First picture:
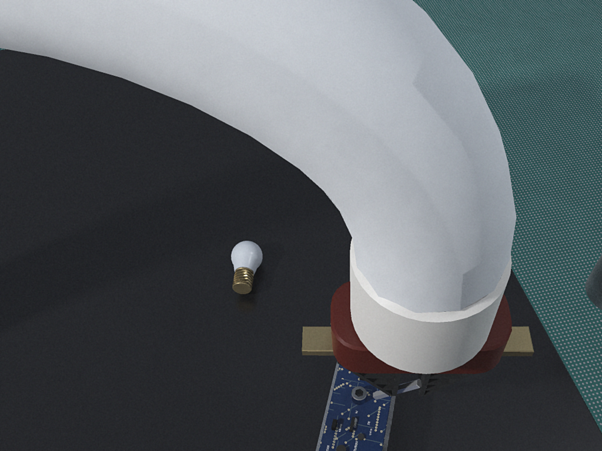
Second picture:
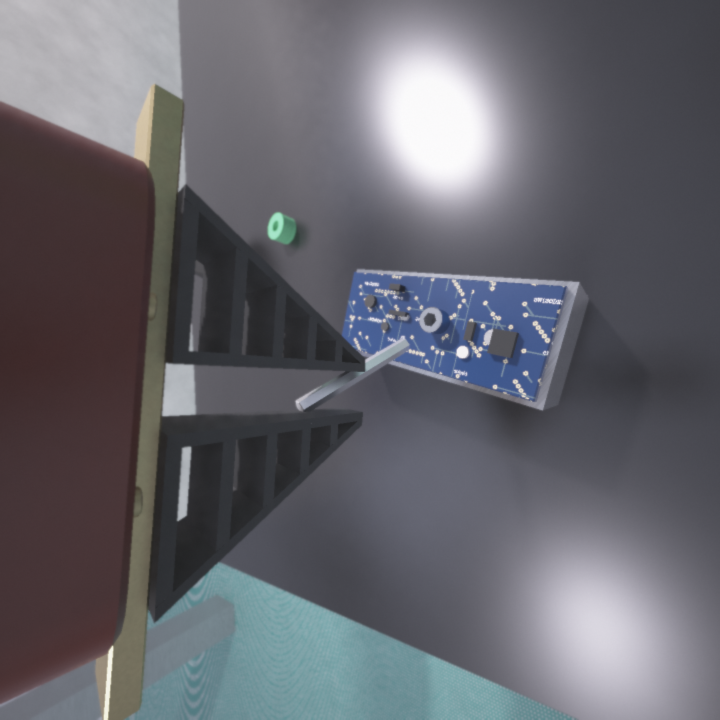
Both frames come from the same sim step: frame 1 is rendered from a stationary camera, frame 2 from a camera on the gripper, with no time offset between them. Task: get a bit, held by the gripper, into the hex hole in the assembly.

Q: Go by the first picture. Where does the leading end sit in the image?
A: [375, 395]
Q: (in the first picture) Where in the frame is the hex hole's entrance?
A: [359, 392]
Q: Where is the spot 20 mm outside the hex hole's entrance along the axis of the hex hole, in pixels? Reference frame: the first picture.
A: [359, 378]
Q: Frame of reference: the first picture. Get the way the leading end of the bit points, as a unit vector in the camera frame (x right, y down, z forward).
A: [-0.43, 0.37, 0.82]
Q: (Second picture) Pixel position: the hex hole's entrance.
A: [429, 319]
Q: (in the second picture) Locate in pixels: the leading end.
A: [405, 344]
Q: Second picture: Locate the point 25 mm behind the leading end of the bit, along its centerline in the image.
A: [358, 372]
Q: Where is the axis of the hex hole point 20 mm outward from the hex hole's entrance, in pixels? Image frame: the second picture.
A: [402, 311]
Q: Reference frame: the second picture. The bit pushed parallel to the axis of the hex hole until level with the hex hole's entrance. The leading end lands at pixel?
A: [416, 345]
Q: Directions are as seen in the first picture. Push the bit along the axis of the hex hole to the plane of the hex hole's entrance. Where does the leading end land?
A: [375, 401]
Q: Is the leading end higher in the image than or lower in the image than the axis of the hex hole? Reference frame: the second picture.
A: Lower
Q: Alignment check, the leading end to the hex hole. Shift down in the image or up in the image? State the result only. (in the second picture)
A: Up
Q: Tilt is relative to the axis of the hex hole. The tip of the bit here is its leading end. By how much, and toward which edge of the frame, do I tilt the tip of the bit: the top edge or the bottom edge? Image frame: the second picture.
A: 32° toward the bottom edge
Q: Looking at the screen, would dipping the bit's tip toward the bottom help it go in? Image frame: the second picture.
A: Yes
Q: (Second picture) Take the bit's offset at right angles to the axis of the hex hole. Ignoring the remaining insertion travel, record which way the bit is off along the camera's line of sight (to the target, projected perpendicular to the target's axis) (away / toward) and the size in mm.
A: Away, 4 mm
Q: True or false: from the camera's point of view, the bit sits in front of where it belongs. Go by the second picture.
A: False
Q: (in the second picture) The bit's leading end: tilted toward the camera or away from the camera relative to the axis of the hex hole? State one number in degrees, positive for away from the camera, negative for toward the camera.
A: -9
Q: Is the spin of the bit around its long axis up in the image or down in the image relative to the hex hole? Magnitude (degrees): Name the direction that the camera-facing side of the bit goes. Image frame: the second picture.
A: Up, 12 degrees
